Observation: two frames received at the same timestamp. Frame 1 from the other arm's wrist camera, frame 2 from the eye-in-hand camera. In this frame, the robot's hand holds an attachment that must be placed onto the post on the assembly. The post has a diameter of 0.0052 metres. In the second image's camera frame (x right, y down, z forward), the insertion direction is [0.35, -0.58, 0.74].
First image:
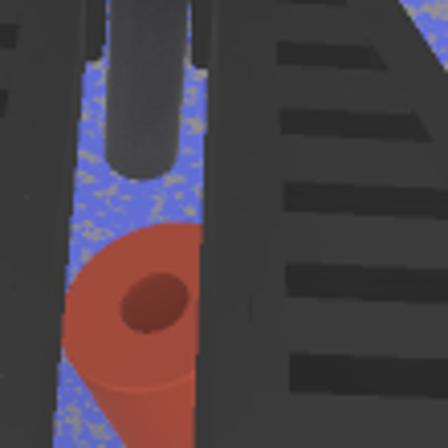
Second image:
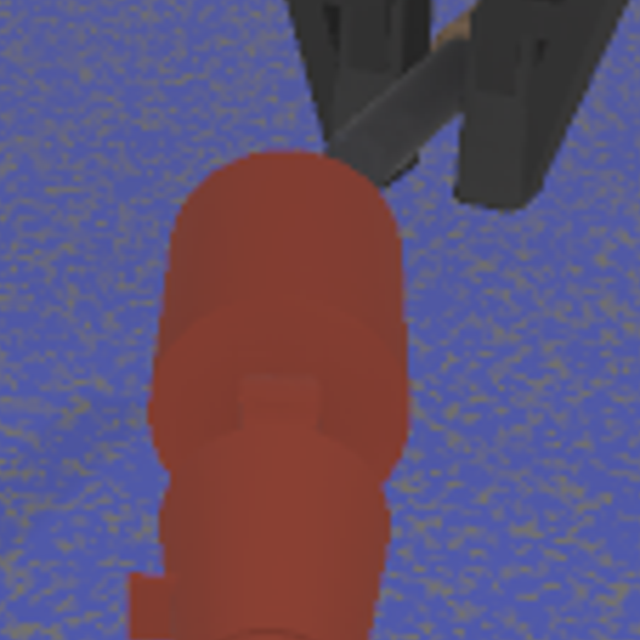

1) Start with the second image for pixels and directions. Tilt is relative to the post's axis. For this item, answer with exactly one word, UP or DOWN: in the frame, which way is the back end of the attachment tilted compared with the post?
DOWN
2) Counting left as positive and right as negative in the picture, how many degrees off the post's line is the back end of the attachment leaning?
-21°
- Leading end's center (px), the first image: (154, 302)
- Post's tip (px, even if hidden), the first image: (140, 157)
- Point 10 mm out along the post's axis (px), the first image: (135, 244)
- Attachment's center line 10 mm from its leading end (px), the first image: (193, 371)
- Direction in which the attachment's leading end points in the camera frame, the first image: [-0.31, -0.68, -0.66]
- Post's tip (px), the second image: (352, 166)
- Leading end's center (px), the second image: (285, 254)
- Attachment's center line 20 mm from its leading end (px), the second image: (280, 386)
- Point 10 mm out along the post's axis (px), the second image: (302, 211)
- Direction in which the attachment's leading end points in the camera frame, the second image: [-0.01, -0.64, 0.77]
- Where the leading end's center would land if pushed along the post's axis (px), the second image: (374, 172)
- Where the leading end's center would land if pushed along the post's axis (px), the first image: (165, 156)
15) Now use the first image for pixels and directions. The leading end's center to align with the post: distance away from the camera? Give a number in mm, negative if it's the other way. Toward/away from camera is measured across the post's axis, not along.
0
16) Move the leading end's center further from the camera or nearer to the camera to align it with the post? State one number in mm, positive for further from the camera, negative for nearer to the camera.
0
